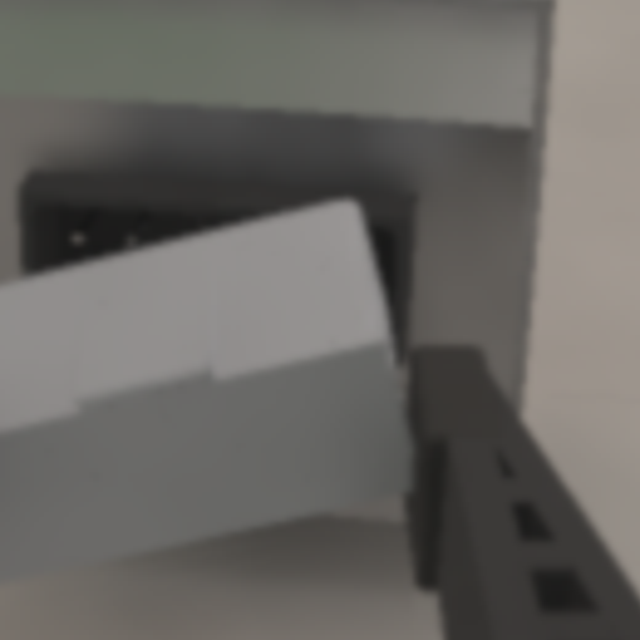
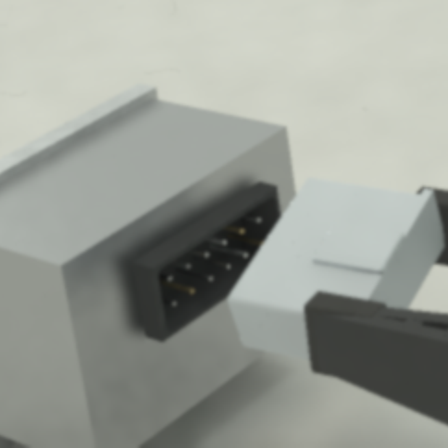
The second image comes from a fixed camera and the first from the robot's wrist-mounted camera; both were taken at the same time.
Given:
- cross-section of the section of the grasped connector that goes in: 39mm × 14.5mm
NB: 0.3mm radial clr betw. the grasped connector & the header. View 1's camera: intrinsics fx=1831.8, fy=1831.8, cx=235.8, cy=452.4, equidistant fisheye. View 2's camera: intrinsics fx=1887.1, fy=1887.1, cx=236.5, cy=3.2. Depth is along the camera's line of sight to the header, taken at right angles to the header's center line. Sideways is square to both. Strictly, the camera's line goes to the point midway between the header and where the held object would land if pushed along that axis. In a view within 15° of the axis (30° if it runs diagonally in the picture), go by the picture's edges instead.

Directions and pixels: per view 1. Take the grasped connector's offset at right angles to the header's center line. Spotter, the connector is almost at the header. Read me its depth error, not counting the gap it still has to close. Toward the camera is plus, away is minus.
+4 mm
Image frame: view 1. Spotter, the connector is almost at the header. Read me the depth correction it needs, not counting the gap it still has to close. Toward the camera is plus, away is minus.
-4 mm
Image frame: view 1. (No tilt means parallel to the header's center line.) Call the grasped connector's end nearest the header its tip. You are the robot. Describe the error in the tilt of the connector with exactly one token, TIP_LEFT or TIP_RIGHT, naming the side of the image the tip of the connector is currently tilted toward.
TIP_LEFT
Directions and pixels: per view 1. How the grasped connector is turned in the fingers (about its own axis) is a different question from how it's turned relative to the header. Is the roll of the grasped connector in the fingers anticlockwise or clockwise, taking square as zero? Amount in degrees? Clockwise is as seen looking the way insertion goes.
15° anticlockwise
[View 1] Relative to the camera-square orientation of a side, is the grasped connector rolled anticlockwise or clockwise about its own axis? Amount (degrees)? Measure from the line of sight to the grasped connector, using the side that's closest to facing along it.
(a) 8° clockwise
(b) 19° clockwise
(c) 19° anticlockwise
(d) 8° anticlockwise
c
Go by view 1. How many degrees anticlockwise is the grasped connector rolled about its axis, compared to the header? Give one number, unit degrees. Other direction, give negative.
15
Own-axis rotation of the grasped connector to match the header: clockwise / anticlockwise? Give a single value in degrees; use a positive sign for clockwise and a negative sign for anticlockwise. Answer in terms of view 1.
15
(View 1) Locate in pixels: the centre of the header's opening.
(211, 279)
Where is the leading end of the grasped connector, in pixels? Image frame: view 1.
(180, 308)
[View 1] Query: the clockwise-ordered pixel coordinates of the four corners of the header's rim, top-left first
(29, 203), (397, 228), (391, 356), (36, 328)
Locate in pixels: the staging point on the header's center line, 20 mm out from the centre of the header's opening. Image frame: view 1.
(174, 365)
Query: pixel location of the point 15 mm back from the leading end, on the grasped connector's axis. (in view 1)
(176, 384)
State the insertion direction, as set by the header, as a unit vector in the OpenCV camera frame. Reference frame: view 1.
[0.17, -0.50, 0.85]
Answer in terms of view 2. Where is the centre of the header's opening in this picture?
(222, 262)
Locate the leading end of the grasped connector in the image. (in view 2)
(276, 259)
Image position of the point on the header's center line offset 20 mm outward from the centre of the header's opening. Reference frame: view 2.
(293, 281)
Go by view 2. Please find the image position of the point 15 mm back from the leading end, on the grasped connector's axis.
(339, 271)
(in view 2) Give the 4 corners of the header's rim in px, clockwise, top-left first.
(156, 271), (275, 194), (283, 253), (167, 333)
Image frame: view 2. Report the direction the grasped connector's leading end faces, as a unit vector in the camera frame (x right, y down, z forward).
[-0.85, -0.09, 0.51]
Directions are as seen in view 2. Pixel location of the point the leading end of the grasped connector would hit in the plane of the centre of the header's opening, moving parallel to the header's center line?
(219, 244)
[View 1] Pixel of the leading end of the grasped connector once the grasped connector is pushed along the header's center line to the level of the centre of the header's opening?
(209, 241)
